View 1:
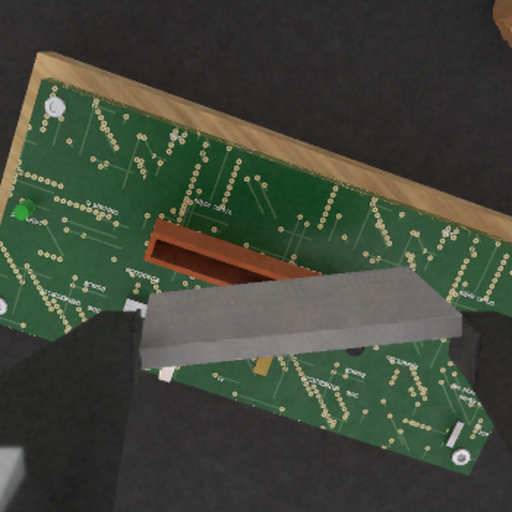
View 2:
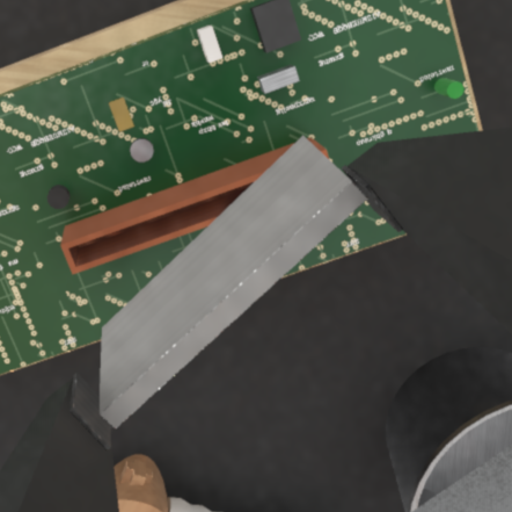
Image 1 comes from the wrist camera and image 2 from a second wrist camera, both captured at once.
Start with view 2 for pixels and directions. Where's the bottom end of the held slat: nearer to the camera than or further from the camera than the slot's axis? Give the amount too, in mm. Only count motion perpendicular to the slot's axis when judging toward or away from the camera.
further, 4 mm
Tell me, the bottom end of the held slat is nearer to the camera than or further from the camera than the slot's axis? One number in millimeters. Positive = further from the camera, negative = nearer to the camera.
4
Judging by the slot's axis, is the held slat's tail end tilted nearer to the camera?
no
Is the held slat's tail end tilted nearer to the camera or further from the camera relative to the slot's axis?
further
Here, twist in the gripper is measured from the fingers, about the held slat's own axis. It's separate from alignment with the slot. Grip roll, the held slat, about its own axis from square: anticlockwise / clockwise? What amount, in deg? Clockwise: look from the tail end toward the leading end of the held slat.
anticlockwise, 6 deg
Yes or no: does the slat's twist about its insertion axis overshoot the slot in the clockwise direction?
No
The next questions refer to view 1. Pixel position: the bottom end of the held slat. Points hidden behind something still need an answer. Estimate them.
[279, 288]
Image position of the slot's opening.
[269, 287]
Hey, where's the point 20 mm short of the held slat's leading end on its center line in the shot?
[289, 313]
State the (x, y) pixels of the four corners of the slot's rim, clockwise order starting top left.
[156, 238], [386, 317], [378, 334], [150, 256]
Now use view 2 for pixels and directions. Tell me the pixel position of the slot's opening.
[196, 213]
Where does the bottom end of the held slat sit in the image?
[205, 241]
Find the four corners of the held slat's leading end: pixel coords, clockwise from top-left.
[101, 327], [303, 135], [316, 149], [115, 339]
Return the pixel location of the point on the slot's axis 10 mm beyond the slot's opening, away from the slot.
[200, 224]
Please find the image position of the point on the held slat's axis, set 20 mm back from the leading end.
[216, 273]
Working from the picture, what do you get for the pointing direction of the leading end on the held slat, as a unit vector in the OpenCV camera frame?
[-0.01, -0.31, 0.95]
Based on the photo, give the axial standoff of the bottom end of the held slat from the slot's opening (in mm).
12 mm
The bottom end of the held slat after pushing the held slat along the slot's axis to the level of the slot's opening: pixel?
[200, 227]
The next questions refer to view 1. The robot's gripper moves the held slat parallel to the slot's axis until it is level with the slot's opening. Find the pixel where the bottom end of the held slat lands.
[275, 275]
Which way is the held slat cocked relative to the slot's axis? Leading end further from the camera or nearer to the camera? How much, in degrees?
further, 1 deg
